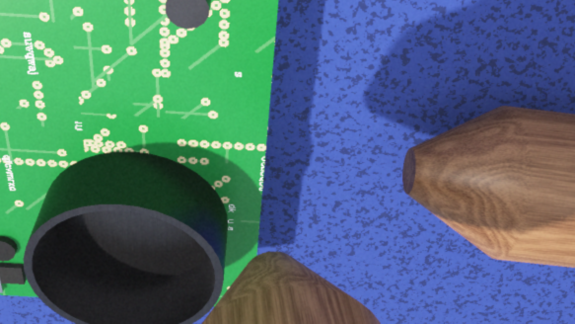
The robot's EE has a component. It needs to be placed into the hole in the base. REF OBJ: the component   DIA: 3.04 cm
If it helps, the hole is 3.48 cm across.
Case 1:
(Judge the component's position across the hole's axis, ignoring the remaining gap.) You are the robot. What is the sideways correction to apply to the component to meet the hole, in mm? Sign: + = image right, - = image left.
-26 mm
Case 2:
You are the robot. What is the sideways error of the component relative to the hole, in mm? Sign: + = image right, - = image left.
+26 mm
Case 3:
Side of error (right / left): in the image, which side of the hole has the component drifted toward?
Right
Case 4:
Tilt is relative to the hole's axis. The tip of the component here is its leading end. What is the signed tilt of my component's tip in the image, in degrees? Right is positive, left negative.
-6°
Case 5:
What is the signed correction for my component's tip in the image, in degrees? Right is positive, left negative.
6°
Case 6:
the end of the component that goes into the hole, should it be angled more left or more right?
right
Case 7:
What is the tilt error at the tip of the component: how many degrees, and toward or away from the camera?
7° away from the camera
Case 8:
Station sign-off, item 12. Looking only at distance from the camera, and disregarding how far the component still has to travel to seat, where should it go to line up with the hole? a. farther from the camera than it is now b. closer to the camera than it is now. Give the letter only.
a
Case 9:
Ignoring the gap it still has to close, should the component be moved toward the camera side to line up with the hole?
No
